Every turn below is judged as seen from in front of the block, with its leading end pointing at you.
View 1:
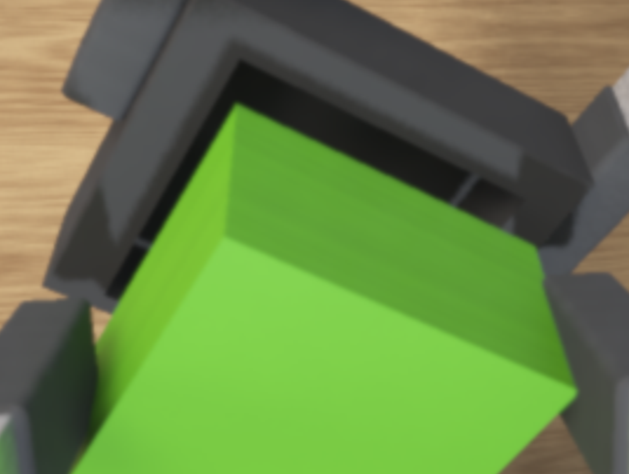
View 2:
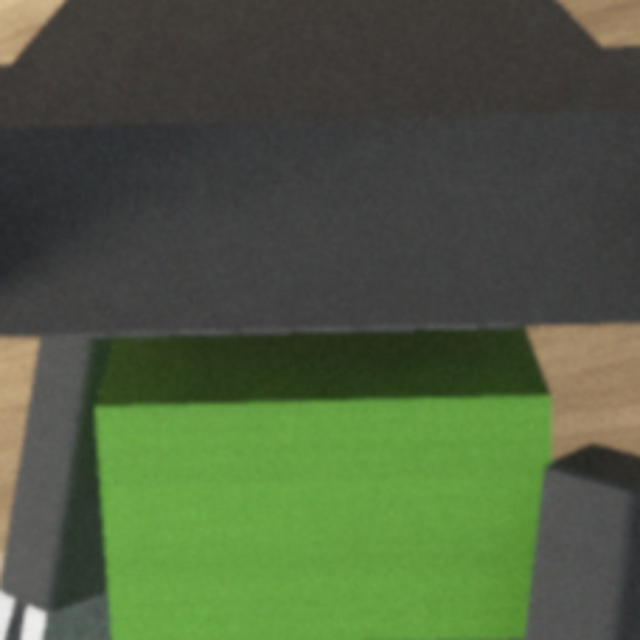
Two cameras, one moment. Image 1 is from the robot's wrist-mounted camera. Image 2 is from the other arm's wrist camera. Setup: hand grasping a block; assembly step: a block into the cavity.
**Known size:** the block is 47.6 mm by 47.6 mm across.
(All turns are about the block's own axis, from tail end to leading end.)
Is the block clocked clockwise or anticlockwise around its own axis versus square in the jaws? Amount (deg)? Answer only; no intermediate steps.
anticlockwise, 32 degrees
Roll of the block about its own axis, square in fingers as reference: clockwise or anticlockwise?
anticlockwise
